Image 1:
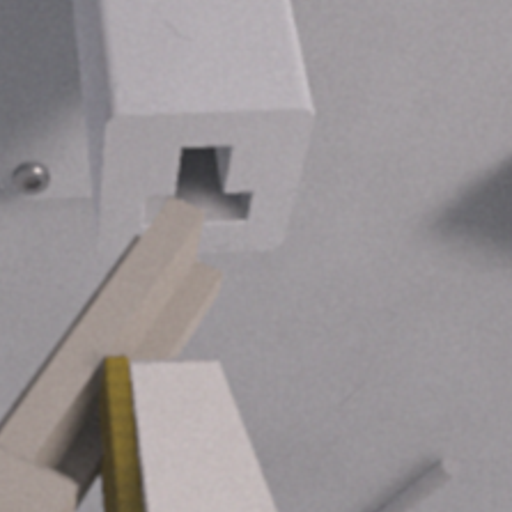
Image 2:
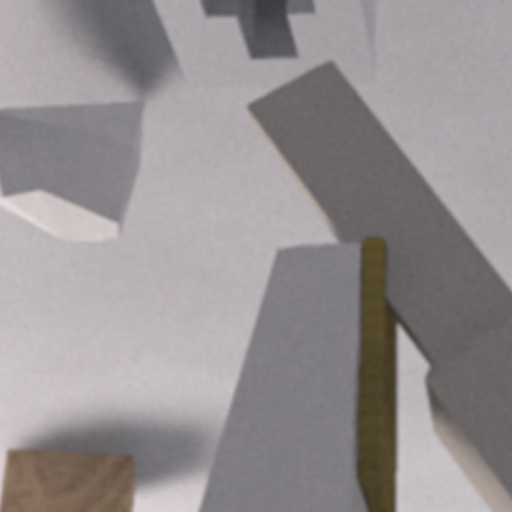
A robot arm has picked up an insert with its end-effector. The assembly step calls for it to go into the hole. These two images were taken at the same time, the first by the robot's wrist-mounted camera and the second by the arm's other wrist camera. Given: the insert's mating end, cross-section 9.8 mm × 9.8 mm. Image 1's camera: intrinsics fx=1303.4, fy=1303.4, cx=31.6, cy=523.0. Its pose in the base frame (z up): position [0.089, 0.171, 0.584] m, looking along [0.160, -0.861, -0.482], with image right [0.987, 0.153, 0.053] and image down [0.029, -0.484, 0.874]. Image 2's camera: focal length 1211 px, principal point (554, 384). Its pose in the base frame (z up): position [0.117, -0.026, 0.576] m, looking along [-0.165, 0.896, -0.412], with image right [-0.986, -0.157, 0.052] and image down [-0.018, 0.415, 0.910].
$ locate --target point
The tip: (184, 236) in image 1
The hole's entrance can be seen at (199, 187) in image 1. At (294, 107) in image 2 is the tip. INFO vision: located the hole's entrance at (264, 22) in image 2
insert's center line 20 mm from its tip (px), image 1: (87, 375)
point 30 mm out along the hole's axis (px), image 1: (237, 430)
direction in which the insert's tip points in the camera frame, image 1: [0.50, -0.74, 0.46]
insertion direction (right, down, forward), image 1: [-0.05, -0.87, 0.48]
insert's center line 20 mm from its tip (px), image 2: (401, 250)
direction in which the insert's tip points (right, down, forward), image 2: [-0.58, -0.76, 0.29]
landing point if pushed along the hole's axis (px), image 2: (297, 39)
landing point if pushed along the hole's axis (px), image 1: (174, 169)
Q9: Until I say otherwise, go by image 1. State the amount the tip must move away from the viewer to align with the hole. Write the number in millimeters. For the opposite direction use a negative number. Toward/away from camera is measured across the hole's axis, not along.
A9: 3
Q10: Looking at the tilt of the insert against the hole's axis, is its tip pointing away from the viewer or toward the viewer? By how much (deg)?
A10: 10.6° away
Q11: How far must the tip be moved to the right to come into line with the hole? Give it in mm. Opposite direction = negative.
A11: 2
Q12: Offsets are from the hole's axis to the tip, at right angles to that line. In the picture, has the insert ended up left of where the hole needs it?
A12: Yes
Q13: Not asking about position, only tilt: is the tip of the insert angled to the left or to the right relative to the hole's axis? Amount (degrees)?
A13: 31.3° right
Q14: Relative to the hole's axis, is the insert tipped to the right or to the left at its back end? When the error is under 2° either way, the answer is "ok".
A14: left
